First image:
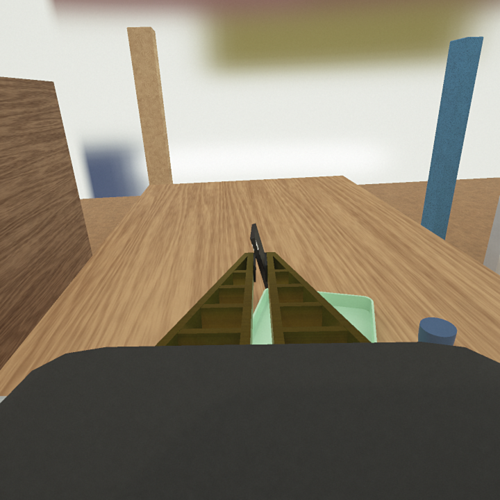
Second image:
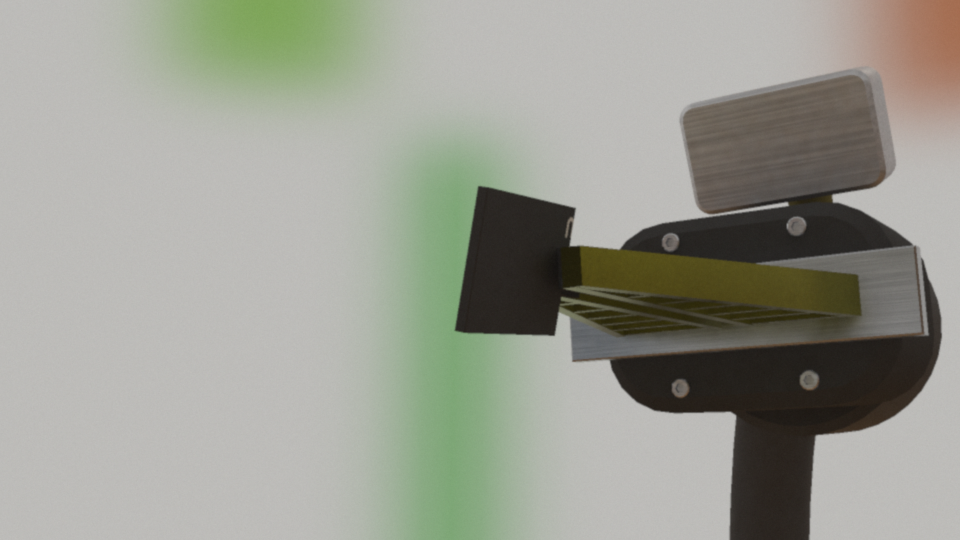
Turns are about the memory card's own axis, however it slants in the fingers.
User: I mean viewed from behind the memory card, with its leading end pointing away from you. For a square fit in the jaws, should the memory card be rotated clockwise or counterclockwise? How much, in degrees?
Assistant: clockwise, 15 degrees
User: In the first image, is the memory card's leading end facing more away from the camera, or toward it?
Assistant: away
